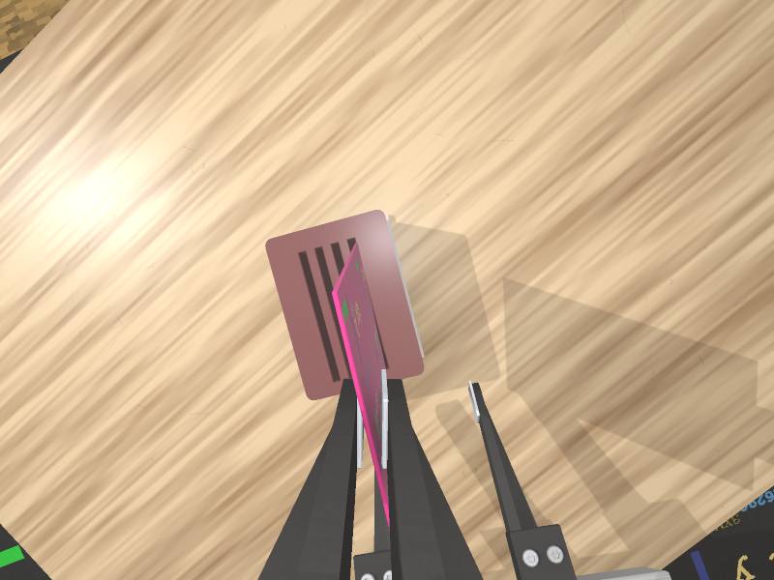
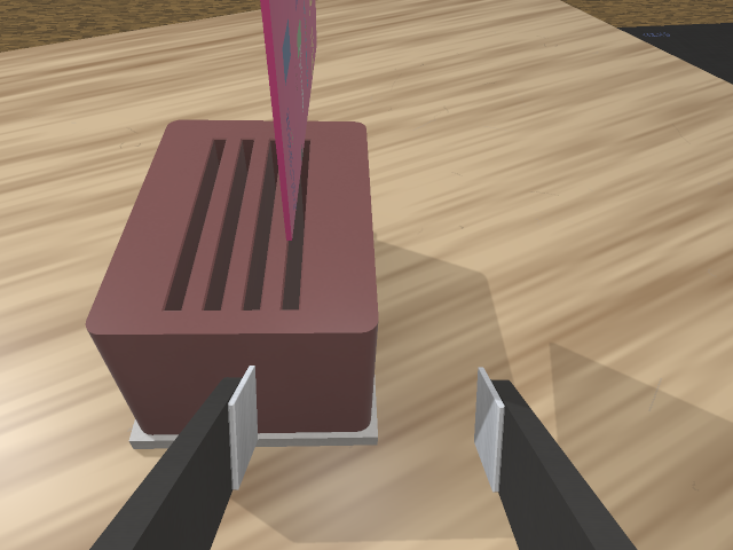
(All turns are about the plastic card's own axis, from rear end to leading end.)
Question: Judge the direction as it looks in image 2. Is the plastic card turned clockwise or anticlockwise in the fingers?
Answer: anticlockwise
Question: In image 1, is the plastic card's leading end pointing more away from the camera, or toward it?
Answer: away
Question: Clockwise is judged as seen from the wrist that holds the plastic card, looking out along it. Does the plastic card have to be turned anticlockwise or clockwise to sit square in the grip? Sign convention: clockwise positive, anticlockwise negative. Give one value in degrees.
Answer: 12.8
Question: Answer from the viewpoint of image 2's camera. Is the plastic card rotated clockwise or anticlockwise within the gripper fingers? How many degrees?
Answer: anticlockwise, 12.8 degrees
